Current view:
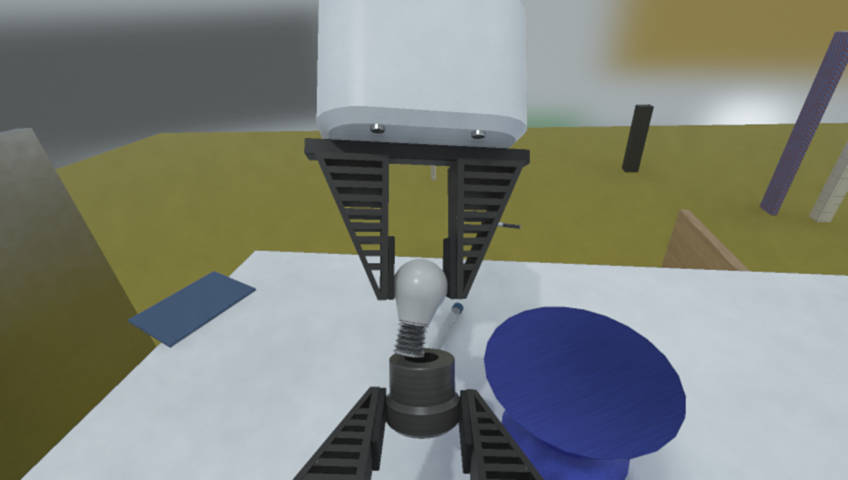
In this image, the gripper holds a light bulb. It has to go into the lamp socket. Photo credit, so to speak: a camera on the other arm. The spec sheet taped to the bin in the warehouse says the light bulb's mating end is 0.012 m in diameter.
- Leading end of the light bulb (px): x=408, y=354
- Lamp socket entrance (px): x=421, y=357
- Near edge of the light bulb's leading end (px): x=408, y=356
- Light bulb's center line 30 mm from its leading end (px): x=422, y=273
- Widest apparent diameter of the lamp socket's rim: 34 px
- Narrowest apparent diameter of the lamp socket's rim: 11 px
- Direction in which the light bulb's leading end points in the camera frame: [-0.17, 0.97, -0.17]
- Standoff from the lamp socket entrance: 2 mm
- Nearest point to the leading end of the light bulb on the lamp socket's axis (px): x=421, y=353
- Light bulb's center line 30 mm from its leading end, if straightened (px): x=406, y=272
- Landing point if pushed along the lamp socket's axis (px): x=408, y=358
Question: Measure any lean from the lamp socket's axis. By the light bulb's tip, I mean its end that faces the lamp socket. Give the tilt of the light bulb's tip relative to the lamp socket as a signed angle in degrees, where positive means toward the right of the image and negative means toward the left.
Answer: -11°
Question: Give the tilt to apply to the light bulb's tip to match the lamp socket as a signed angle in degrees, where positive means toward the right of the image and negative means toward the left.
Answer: +11°
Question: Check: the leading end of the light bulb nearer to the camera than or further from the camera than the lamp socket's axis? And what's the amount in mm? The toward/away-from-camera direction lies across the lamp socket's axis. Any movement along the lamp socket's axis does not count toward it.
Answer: Nearer, 1 mm
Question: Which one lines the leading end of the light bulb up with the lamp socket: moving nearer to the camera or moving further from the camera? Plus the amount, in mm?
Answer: Further, 1 mm
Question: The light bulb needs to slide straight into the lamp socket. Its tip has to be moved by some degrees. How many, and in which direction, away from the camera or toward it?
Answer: 10 degrees, away from the camera.
